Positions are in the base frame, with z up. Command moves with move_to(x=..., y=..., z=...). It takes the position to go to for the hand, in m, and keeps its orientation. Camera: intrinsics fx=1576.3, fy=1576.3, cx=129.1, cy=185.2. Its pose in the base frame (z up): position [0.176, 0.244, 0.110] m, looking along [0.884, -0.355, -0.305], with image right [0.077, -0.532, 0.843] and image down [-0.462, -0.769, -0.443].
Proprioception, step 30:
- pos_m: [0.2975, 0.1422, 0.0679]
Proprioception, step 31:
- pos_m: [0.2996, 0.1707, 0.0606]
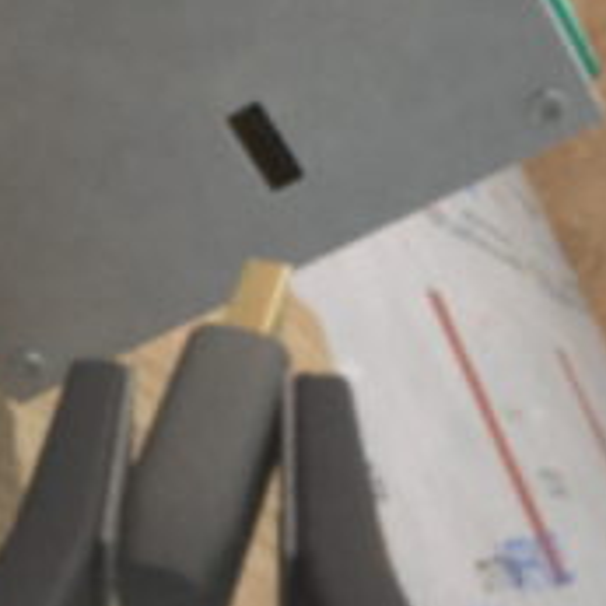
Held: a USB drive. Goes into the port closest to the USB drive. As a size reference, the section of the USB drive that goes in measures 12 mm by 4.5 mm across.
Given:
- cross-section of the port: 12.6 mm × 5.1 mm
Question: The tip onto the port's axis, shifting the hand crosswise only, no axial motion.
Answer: move_to(x=0.2996, y=0.1680, z=0.0588)
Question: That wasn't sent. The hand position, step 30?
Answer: [0.2975, 0.1422, 0.0679]
